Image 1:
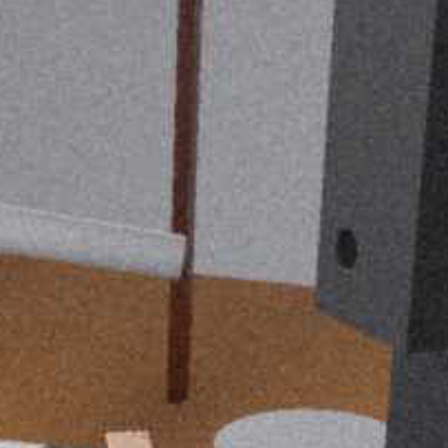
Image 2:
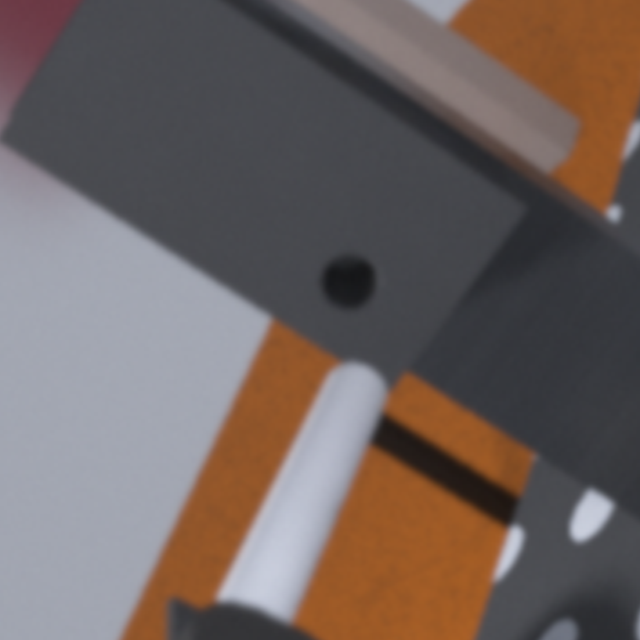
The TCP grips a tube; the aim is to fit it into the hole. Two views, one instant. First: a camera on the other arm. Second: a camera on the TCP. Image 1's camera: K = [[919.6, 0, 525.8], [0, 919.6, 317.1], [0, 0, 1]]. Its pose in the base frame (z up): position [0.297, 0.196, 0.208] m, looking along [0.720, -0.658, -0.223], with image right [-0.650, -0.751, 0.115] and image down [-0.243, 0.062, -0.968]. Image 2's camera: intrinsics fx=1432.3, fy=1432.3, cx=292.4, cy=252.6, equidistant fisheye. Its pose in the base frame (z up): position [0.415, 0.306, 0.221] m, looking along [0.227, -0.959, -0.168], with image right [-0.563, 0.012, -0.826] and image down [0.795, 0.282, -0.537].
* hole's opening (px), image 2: (350, 282)
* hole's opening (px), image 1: (345, 249)

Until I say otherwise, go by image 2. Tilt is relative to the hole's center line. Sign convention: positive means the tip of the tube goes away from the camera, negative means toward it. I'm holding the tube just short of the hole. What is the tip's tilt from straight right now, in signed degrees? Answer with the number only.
-8

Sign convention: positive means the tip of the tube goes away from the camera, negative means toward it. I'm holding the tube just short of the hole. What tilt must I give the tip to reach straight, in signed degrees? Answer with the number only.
8
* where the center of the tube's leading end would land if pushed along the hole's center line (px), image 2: (344, 311)
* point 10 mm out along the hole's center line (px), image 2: (354, 302)

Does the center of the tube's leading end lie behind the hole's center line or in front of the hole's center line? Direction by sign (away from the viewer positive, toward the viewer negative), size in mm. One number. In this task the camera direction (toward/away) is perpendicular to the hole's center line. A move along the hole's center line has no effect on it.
4.6

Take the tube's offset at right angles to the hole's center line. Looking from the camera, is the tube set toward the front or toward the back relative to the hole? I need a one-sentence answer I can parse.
It is set toward the back.
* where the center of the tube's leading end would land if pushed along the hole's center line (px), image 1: (334, 254)
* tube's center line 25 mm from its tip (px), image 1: (33, 233)
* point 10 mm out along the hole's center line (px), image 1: (302, 250)
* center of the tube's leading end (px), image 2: (356, 390)
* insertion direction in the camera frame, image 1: [0.75, -0.06, 0.66]
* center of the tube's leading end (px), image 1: (181, 257)

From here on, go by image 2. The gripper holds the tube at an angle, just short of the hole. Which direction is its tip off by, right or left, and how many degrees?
Right, 18 degrees

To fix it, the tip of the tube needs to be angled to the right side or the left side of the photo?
It needs to be angled to the left side.
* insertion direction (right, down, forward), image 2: [-0.01, -0.28, 0.96]
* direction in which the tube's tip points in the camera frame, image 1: [0.89, 0.15, 0.43]
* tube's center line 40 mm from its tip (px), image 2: (269, 578)

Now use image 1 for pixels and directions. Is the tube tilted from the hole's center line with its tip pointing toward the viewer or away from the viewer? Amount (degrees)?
toward, 16°

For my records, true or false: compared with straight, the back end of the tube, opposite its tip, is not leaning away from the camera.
False
